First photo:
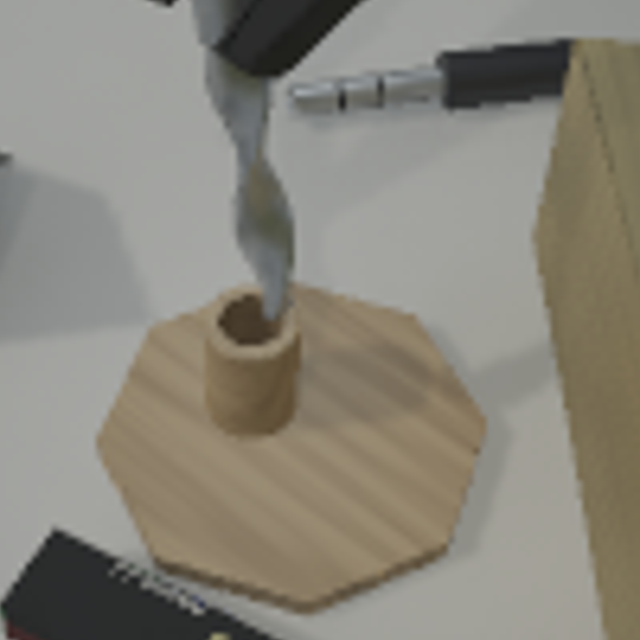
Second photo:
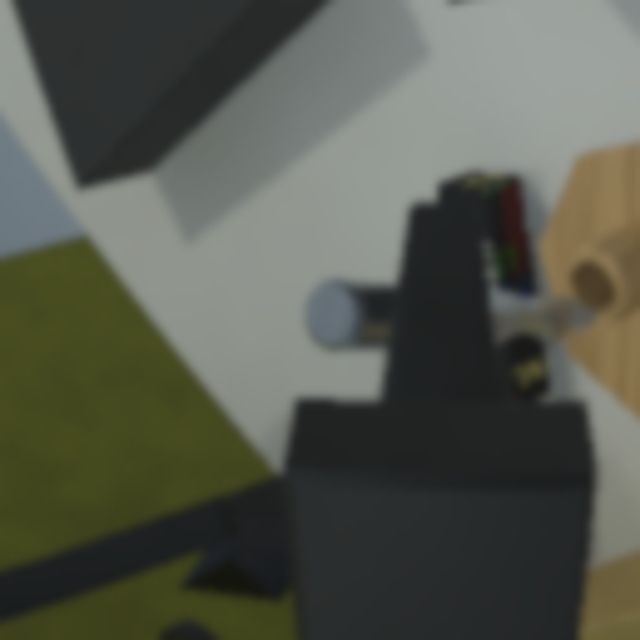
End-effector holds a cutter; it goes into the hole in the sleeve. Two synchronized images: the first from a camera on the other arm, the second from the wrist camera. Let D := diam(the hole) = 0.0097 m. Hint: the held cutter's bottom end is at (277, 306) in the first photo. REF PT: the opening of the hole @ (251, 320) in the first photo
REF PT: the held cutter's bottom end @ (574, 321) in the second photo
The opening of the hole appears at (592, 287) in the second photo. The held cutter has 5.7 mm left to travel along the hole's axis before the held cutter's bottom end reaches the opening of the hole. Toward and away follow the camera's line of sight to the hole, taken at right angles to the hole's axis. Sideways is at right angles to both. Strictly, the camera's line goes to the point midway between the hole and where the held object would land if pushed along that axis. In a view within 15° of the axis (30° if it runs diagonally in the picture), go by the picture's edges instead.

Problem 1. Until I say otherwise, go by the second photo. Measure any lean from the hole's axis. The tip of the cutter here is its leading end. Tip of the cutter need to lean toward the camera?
Yes

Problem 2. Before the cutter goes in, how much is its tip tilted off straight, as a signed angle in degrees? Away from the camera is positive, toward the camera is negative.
+26°

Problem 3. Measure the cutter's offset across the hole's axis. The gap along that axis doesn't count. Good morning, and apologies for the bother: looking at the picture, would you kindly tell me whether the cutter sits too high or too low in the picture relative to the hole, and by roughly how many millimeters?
Too low, by 3.8 mm

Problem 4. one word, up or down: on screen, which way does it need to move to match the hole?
up

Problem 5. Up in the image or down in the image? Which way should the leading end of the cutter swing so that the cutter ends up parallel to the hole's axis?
up

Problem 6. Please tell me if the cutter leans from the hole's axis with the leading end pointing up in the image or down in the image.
down
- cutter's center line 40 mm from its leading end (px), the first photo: (230, 37)
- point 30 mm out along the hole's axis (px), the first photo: (252, 178)
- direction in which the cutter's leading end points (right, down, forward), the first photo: [0.15, 0.82, 0.56]
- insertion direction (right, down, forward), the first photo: [-0.04, 0.49, 0.87]
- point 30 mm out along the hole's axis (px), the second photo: (466, 348)
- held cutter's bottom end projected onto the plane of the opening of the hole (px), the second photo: (596, 309)
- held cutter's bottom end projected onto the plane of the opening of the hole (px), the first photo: (277, 331)

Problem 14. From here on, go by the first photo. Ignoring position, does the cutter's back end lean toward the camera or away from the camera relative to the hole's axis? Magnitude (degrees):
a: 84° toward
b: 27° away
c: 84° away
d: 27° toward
b

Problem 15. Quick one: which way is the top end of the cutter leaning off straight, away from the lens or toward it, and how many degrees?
Away from the lens, 27°

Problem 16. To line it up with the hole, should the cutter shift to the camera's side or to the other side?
the other side

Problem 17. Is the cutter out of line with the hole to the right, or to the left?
right
